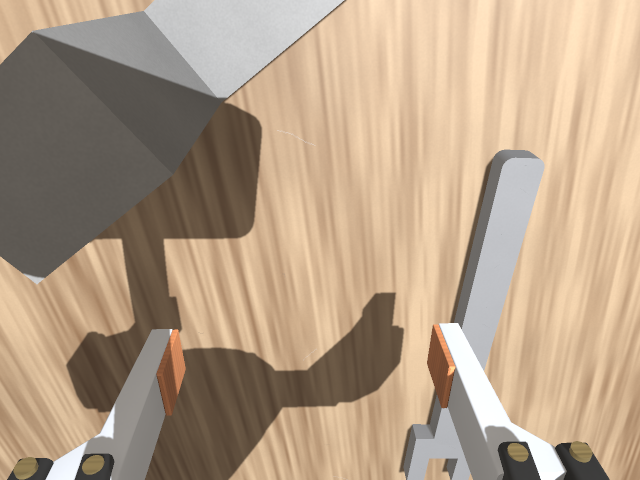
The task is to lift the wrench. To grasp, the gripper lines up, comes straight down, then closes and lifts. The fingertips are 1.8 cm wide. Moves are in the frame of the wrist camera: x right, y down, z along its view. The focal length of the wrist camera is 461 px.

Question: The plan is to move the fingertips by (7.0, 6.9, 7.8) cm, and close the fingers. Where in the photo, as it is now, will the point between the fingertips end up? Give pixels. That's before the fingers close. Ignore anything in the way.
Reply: (450, 446)

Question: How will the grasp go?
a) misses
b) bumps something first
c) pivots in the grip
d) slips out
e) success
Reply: a

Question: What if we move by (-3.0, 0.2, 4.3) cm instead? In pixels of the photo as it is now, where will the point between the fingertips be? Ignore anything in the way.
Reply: (238, 327)
